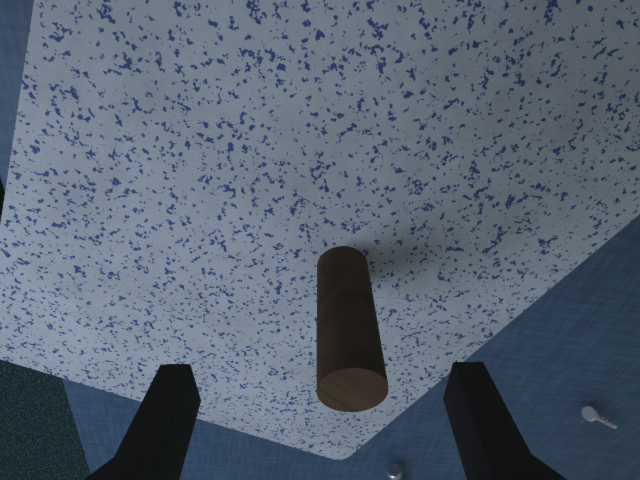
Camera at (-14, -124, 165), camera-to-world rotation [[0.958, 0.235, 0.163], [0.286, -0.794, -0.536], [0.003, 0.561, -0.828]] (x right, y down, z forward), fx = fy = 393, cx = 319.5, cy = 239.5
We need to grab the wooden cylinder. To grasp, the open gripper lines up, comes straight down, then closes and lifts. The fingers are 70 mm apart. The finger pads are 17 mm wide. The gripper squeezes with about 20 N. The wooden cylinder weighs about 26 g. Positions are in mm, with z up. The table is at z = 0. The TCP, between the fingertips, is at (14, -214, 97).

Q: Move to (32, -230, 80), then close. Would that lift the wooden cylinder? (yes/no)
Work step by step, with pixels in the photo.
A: Open fingertips: (256, 378) and (460, 376)
Their height above the table: 80 mm
Way in: clear.
Between the pads: nothing. They close 5 mm short of it.
Answer: no

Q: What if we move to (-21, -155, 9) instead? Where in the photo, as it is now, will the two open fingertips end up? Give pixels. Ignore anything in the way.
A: (182, 66) and (371, 65)

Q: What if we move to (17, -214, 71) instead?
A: (227, 318) and (436, 316)

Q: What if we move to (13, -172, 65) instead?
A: (237, 199) and (480, 196)

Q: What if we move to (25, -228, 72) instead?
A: (240, 351) and (437, 350)

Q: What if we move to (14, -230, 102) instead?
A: (185, 432) and (426, 430)

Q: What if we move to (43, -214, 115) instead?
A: (293, 465) and (570, 463)
